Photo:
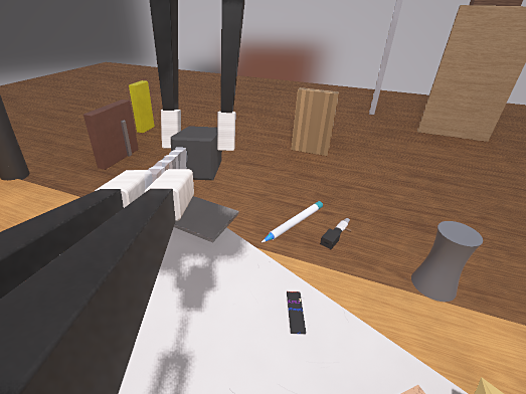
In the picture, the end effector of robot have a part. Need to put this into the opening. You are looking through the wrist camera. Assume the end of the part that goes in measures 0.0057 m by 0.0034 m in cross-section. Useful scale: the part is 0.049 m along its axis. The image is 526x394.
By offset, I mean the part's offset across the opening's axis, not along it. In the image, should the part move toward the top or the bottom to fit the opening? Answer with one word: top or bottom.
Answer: bottom
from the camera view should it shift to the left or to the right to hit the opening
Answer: to the left
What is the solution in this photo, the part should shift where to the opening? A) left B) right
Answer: A
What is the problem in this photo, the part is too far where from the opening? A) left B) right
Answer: B
